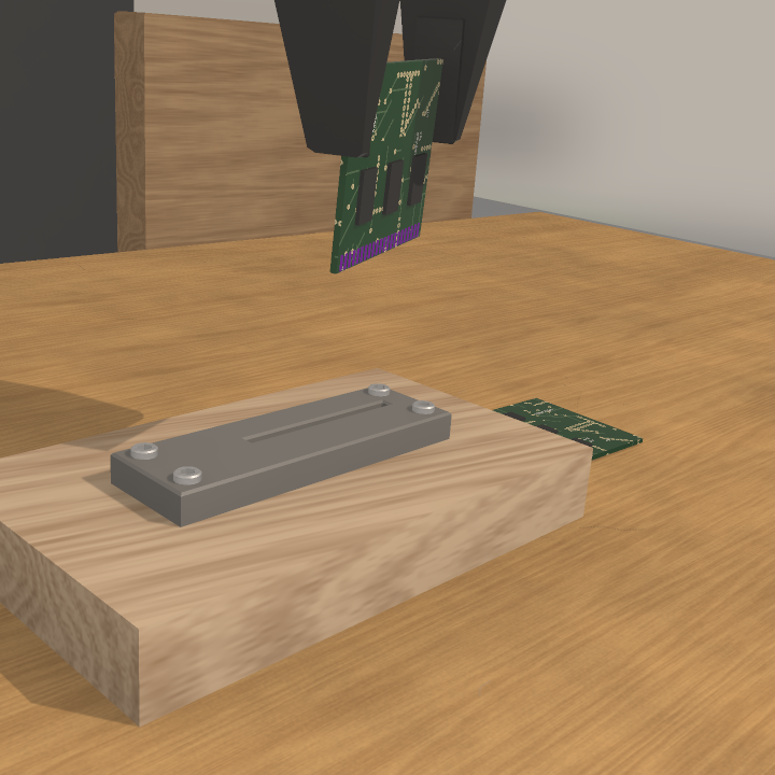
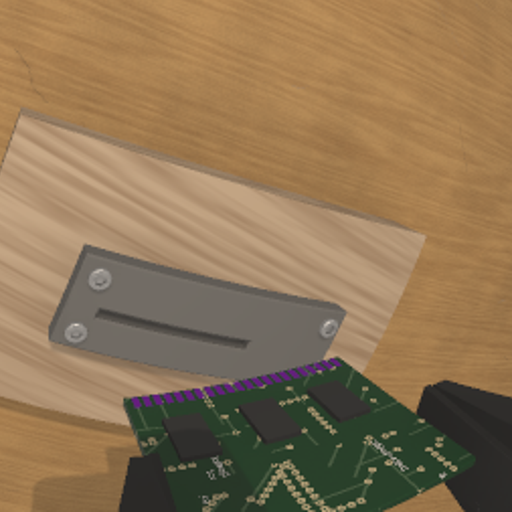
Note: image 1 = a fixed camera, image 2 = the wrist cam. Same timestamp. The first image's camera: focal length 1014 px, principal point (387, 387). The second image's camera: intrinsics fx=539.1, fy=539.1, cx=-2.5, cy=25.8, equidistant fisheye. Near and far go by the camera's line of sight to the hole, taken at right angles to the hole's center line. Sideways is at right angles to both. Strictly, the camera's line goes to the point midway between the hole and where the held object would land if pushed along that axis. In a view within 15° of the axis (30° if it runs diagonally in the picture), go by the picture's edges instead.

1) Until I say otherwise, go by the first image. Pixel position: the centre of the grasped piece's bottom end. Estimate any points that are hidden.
(378, 253)

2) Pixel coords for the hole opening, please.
(321, 419)

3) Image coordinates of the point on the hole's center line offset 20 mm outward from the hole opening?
(325, 345)

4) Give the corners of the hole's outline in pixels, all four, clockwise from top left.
(244, 438), (382, 400), (390, 403), (252, 441)

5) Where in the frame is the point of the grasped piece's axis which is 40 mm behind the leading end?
(398, 79)

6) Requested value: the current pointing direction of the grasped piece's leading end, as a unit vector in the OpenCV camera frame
[-0.12, 0.92, 0.39]

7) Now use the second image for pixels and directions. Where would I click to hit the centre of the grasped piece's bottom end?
(238, 383)

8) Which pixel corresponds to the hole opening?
(177, 332)

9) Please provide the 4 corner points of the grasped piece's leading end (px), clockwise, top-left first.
(125, 397), (335, 356), (334, 363), (124, 404)

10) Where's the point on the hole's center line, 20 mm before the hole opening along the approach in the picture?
(197, 370)

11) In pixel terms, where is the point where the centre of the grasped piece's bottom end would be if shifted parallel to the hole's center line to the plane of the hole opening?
(181, 292)

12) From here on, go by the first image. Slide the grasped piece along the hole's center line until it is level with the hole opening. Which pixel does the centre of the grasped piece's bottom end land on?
(366, 430)

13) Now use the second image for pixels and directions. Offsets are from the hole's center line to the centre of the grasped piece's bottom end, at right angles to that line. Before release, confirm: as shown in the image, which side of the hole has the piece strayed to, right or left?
Right

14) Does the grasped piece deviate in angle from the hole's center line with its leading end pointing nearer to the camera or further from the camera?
Further

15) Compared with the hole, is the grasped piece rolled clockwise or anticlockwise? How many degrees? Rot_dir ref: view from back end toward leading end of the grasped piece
Anticlockwise, 20°

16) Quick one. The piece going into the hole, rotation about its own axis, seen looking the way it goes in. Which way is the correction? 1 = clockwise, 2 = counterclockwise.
1

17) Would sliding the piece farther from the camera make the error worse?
No

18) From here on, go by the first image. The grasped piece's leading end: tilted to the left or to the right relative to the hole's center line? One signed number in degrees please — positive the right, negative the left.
-3

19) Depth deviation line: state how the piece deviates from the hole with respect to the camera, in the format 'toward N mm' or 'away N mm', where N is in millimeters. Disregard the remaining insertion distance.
toward 5.6 mm

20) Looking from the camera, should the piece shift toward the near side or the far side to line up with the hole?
Far side
